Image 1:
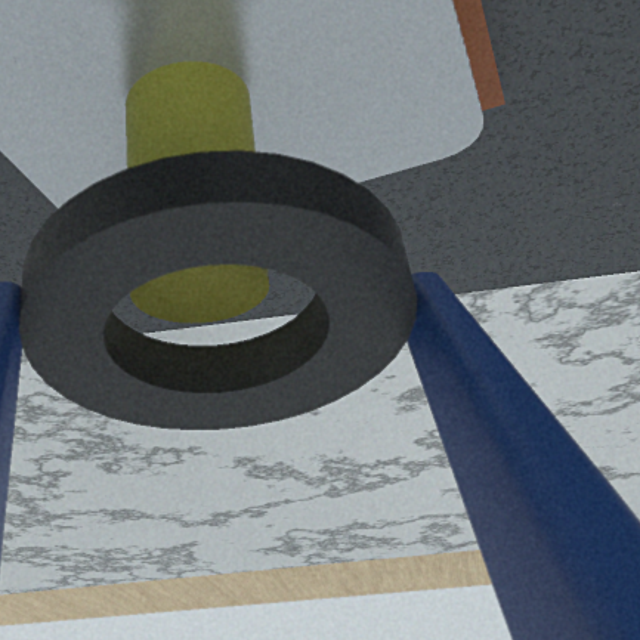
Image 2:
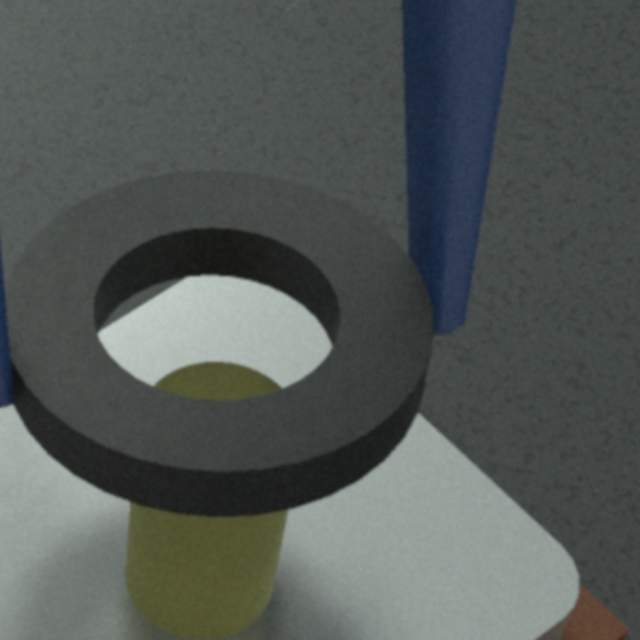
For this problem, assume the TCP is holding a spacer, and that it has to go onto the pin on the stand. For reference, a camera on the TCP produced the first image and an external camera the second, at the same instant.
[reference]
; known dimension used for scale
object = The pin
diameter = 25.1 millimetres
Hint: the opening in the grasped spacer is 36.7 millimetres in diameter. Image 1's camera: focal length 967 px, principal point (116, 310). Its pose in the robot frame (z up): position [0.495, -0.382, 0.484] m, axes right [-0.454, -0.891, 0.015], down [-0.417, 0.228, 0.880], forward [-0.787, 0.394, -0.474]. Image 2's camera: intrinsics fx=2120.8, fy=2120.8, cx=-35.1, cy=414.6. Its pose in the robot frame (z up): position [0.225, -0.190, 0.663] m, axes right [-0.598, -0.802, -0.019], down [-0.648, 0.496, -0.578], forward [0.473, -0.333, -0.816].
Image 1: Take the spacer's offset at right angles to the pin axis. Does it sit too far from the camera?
No.
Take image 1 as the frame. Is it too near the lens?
Yes
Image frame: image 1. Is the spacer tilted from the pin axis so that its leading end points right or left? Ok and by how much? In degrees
1 deg left
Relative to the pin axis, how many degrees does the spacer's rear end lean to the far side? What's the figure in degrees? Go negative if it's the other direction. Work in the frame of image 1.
-8
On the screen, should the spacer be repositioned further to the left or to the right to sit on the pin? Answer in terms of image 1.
It should be repositioned further to the left.
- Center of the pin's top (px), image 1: (199, 291)
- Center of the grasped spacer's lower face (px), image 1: (211, 284)
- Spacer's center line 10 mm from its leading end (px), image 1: (215, 333)
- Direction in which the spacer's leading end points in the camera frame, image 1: [-0.01, -0.81, 0.59]
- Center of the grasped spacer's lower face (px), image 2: (213, 358)
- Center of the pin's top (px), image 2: (219, 427)
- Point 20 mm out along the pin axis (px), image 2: (230, 347)
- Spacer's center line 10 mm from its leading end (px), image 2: (216, 311)
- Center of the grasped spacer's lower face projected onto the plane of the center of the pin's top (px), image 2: (211, 375)
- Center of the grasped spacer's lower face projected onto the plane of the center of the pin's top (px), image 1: (209, 262)
